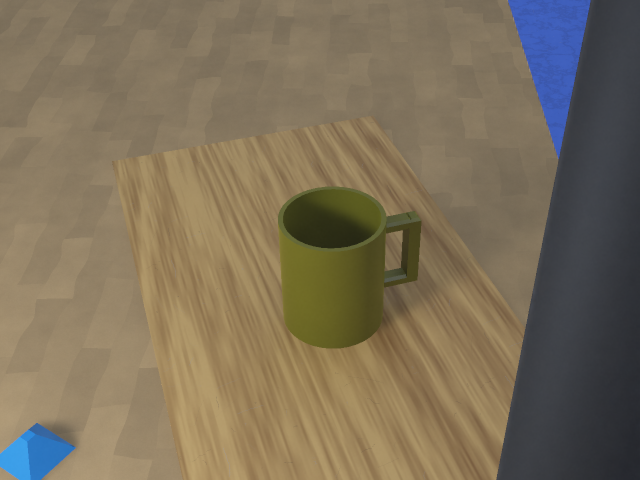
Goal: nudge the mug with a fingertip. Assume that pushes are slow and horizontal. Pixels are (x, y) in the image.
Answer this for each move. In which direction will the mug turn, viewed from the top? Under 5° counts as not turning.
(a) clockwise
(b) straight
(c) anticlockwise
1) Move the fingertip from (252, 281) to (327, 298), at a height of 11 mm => b
